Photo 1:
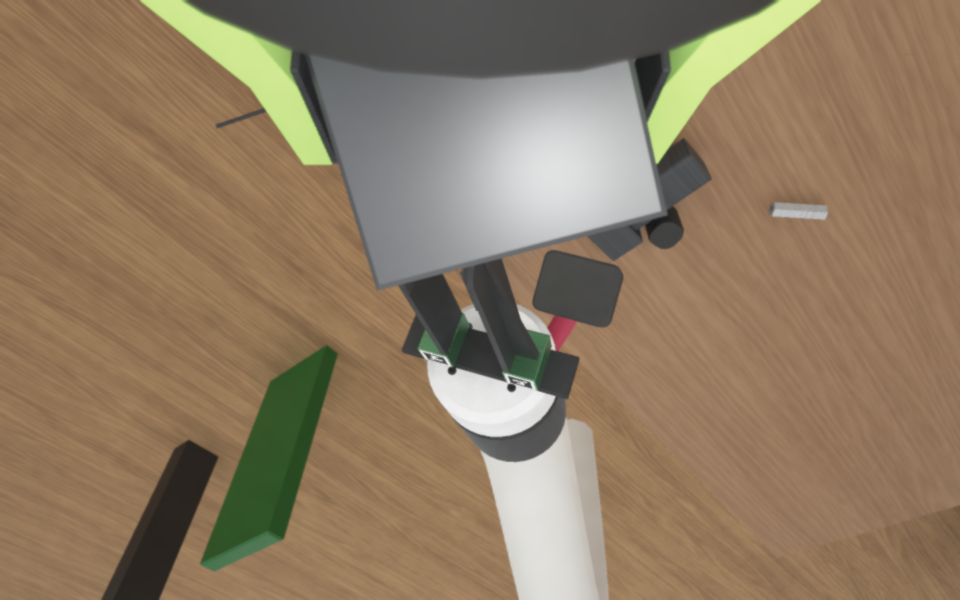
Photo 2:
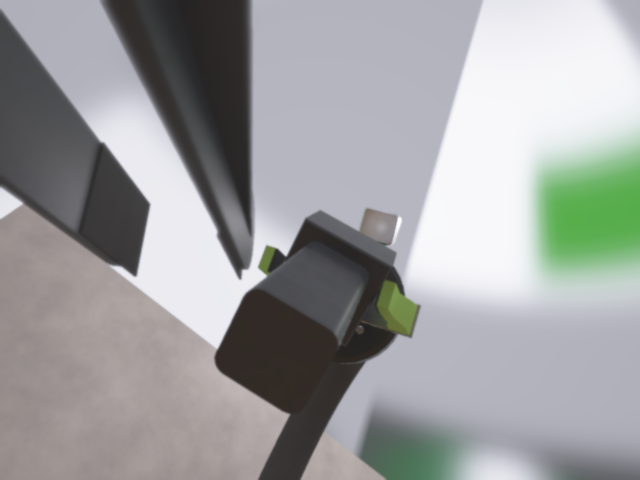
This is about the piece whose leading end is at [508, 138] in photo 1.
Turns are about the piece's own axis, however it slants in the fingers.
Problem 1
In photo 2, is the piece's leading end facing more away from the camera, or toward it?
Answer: toward

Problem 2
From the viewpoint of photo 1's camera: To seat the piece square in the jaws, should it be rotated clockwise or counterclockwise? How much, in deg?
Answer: clockwise, 15°
